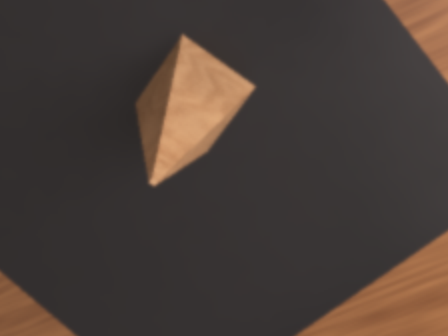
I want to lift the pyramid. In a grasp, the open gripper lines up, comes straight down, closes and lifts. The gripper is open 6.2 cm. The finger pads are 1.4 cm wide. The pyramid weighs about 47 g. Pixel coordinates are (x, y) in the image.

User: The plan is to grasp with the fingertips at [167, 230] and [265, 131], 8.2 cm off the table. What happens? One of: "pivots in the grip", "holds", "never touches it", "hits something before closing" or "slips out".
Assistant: never touches it
